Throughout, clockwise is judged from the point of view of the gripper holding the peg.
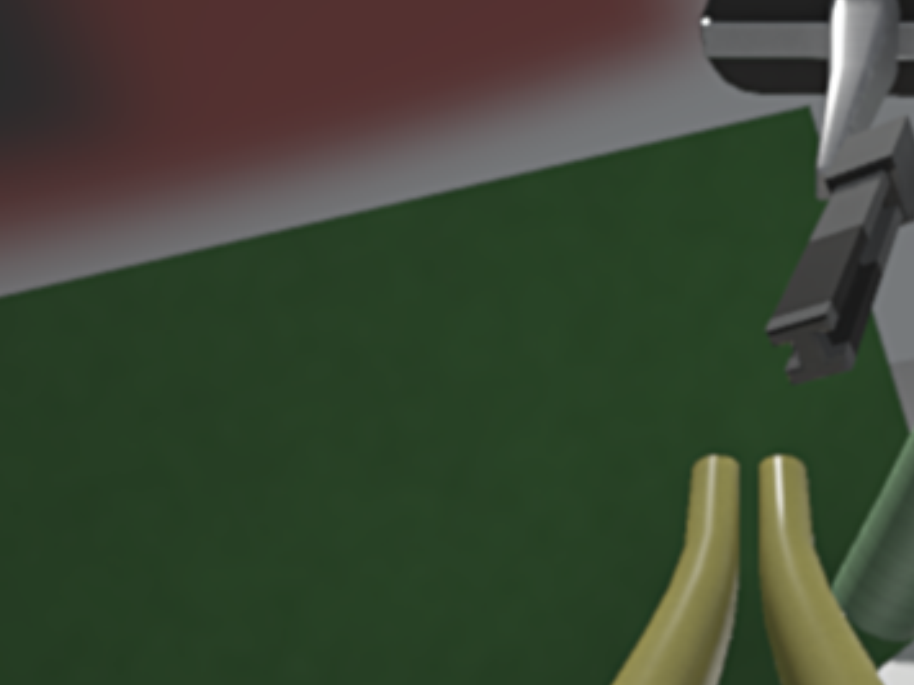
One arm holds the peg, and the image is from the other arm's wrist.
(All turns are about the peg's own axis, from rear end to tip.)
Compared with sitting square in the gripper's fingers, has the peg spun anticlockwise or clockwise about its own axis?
clockwise
